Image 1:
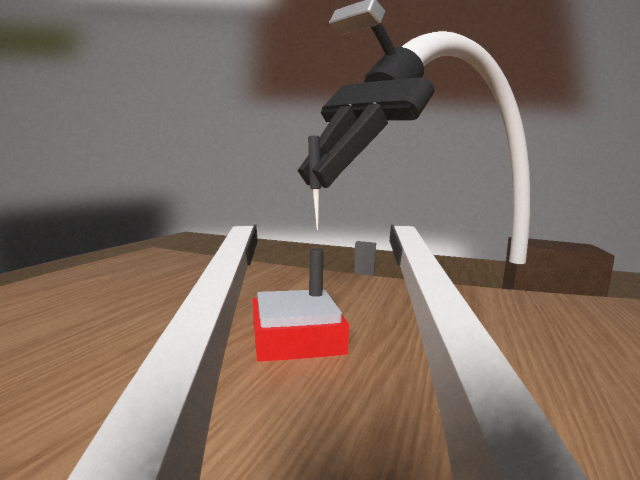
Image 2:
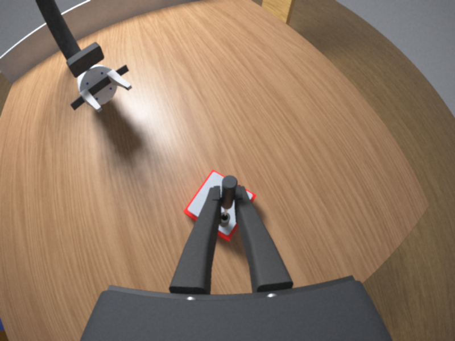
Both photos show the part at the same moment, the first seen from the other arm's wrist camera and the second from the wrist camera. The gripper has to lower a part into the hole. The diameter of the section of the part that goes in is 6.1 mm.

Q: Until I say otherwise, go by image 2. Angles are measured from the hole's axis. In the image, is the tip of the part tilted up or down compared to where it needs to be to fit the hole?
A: down
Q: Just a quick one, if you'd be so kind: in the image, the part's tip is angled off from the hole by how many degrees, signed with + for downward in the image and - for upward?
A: +4°
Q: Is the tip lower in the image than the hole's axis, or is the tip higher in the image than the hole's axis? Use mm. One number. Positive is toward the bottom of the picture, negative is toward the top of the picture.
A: 1
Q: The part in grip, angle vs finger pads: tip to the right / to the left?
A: left
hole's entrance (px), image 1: [316, 249]
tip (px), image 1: [317, 230]
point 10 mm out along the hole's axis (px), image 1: [316, 239]
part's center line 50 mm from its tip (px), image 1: [315, 178]
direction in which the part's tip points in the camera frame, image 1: [0.04, 0.97, 0.23]
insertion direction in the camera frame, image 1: [-0.02, 0.98, 0.18]
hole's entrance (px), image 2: [224, 217]
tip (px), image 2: [225, 215]
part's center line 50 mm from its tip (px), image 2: [227, 200]
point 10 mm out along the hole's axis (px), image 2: [224, 215]
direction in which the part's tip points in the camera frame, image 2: [-0.05, 0.46, 0.89]
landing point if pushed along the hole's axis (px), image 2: [224, 217]
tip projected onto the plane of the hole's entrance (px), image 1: [317, 249]
